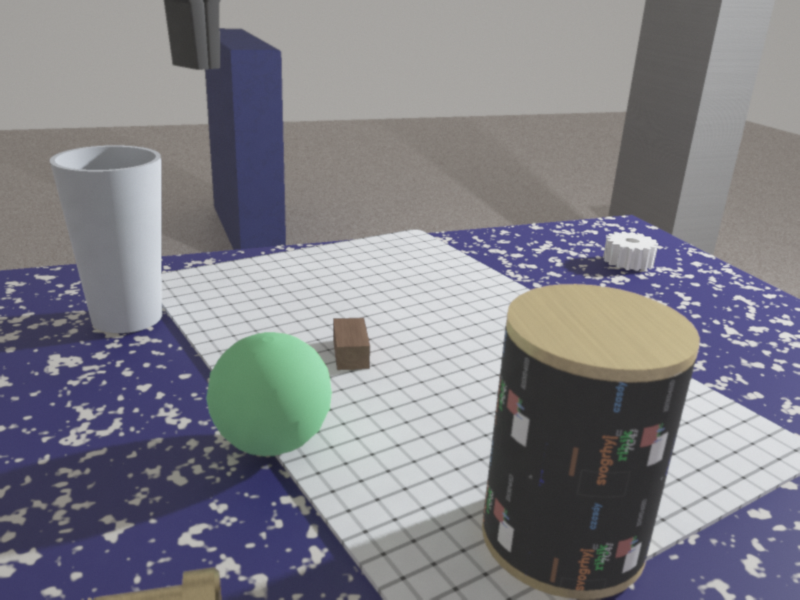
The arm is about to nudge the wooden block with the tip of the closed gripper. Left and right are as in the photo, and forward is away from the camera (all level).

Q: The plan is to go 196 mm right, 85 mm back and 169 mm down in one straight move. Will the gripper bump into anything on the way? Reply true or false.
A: true
